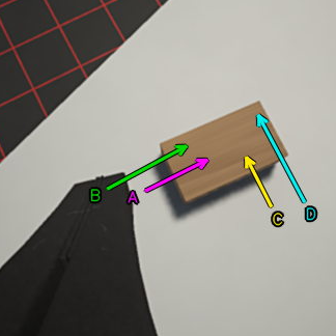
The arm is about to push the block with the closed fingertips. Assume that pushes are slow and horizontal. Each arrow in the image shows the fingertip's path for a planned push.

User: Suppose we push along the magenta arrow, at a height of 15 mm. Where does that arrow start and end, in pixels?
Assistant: From [146, 190] to [206, 160]

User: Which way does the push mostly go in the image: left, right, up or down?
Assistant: right

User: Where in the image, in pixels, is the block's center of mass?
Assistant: [221, 153]

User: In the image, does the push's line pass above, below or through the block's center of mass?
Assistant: Through it

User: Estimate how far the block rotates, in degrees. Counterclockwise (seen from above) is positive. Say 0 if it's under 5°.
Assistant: 0
